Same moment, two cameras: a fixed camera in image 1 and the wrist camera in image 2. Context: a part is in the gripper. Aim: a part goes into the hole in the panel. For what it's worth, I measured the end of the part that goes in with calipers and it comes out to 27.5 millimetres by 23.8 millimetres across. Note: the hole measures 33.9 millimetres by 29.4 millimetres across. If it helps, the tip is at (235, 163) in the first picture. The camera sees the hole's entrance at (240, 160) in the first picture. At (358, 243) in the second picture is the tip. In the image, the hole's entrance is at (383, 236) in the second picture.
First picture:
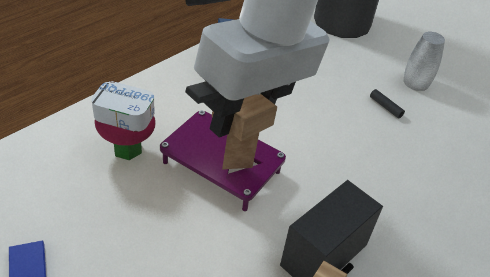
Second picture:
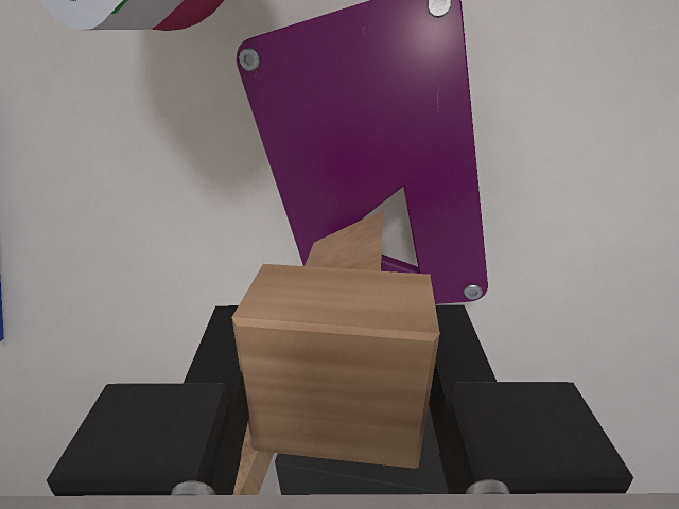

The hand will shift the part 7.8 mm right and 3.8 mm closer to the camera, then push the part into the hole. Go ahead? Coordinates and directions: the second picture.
No. Swing the part's back end 5 degrees left and 3 degrees farther from the camera, pivoting on its tip. Roll it 14 degrees counterclockwise, as seen from its back end. Then make that move, and push it straight in.
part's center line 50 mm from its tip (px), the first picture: (242, 120)
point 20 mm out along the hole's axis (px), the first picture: (242, 145)
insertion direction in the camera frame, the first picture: [-0.08, 0.70, 0.71]
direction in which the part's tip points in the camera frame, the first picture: [-0.13, 0.75, 0.64]
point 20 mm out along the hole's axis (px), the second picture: (376, 265)
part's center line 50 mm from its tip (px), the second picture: (343, 336)
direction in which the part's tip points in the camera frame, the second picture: [0.11, -0.47, 0.88]
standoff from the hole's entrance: 3.3 mm
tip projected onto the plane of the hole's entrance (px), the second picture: (360, 239)
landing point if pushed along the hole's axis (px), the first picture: (235, 165)
